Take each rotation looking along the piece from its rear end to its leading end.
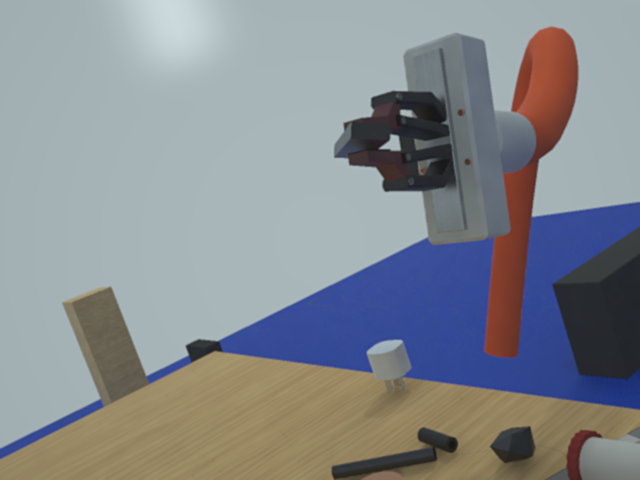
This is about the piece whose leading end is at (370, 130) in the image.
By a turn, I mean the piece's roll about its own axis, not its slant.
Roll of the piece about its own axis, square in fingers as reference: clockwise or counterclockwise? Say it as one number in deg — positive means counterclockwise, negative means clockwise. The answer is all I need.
11
